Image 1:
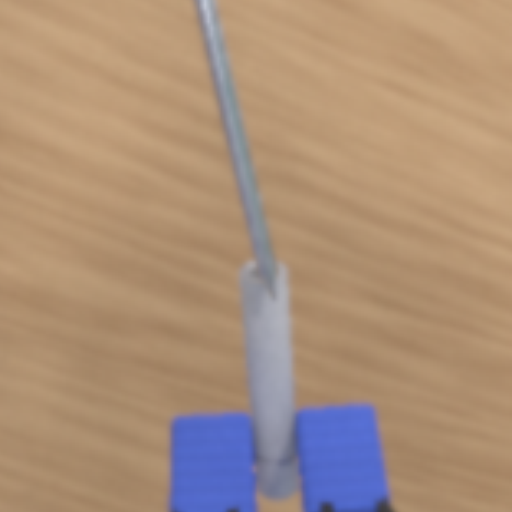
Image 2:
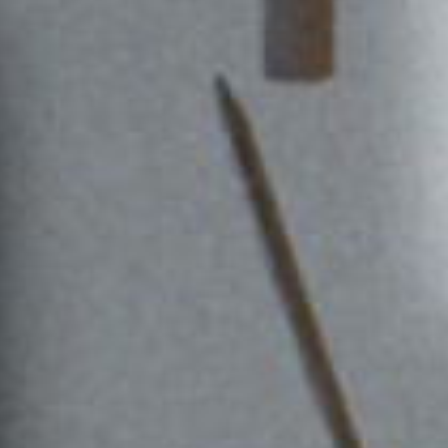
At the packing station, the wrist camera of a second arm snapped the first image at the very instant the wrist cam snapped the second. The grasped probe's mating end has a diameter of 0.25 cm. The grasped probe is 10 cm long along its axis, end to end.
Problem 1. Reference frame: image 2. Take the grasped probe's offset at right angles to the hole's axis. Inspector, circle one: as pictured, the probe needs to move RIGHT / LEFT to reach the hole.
Right
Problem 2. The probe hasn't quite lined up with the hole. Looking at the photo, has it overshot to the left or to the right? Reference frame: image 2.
It has overshot to the left.
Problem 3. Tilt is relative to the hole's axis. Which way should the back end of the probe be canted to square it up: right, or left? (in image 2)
It should be canted left.
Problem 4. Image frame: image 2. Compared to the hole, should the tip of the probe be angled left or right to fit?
Right.
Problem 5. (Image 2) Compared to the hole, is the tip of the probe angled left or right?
Left.
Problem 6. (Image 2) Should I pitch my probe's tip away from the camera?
No.
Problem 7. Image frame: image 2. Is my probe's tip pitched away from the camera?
Yes.
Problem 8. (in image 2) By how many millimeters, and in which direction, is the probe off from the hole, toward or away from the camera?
2 mm away from the camera
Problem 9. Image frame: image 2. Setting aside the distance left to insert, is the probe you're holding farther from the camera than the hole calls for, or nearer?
Farther
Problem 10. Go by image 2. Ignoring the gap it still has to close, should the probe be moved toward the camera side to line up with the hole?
Yes
